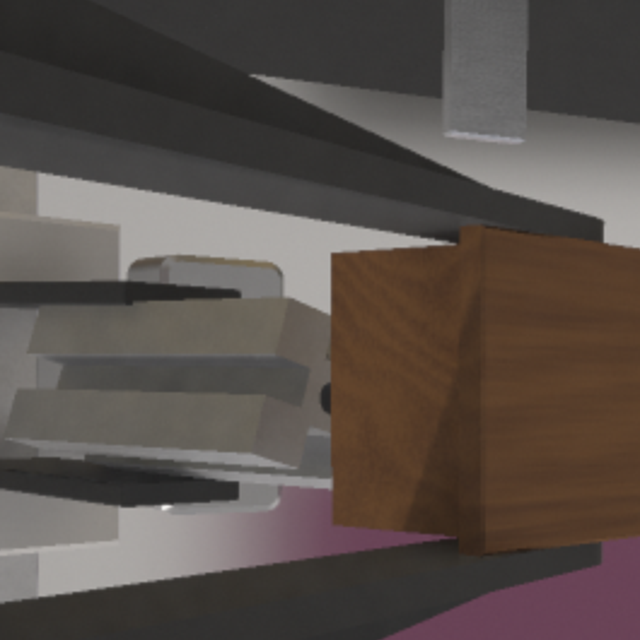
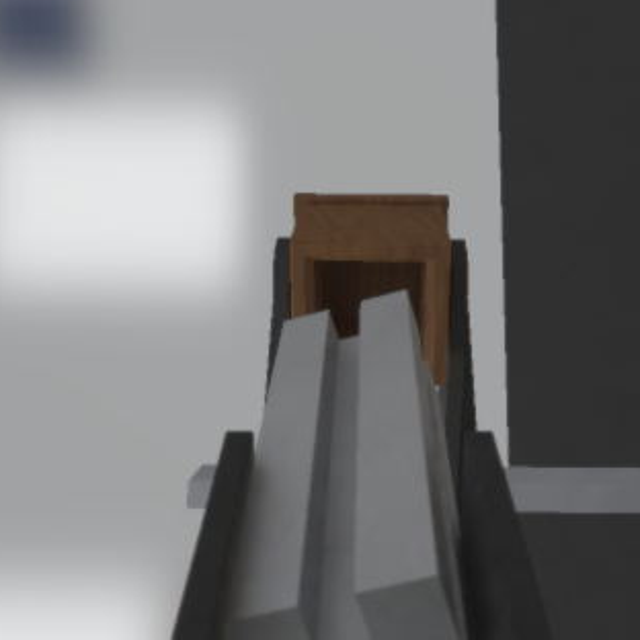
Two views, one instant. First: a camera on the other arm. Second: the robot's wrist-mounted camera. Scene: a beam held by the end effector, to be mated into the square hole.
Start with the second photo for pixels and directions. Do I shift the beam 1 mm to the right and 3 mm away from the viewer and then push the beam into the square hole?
No. Roll the beam 17° clockwise, as seen from its rear end. Then make that move, and guide it straight in.
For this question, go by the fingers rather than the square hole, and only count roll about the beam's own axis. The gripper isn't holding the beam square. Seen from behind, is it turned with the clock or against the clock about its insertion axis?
It's turned against the clock.
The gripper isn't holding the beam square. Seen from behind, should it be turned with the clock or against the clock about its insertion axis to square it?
It should be turned with the clock.
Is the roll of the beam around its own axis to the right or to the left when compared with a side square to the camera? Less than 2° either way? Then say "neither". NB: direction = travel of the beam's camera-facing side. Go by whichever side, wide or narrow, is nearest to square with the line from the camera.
left
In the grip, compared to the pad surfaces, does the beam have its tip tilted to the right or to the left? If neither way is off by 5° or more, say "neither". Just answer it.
neither
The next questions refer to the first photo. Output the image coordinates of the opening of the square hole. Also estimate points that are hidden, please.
[429, 391]
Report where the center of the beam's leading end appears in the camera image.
[333, 398]
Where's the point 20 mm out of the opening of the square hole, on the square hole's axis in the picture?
[317, 389]
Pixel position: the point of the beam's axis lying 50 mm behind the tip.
[103, 391]
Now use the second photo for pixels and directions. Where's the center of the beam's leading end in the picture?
[362, 360]
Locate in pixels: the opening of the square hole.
[369, 316]
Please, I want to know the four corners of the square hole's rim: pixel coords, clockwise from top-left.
[313, 263], [427, 265], [424, 367], [314, 365]
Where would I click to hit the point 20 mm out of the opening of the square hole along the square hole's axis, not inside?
[369, 374]
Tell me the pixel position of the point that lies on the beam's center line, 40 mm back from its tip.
[359, 557]
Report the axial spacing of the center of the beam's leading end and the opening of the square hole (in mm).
20 mm
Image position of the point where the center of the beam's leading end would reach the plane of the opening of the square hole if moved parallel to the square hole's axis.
[364, 303]
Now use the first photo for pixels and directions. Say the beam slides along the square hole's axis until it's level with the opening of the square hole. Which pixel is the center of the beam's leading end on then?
[446, 400]
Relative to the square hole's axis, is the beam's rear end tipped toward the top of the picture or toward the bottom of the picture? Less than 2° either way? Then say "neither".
neither
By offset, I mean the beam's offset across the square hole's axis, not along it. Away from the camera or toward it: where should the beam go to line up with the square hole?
Toward it
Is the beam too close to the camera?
No.
